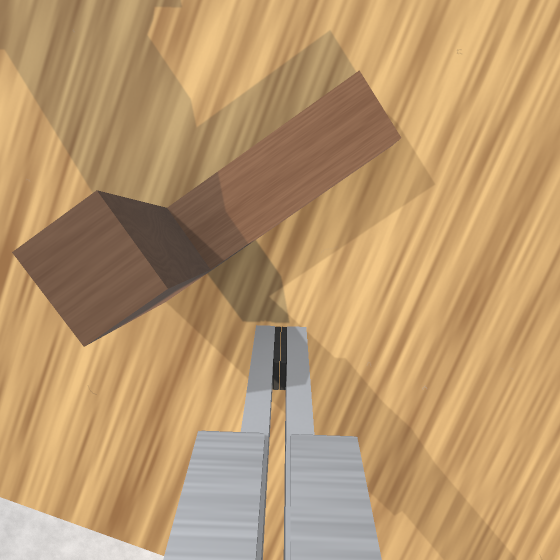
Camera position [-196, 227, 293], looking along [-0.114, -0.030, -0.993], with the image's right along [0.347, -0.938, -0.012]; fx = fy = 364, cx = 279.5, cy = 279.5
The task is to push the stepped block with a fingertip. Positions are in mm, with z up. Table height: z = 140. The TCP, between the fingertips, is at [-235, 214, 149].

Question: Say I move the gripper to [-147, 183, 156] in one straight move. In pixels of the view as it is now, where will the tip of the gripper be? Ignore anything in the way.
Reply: [446, 152]

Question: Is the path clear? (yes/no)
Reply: yes
